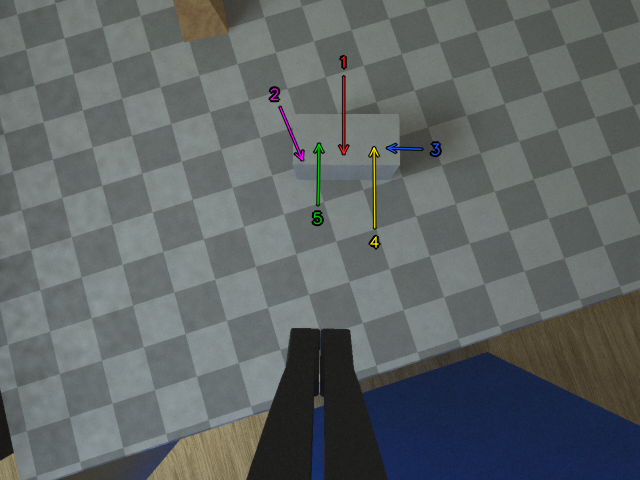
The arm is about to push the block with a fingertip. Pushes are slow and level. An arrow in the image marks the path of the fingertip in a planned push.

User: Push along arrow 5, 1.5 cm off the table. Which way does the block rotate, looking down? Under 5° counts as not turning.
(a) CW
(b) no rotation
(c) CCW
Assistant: a

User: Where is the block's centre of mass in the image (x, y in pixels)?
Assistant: (344, 149)
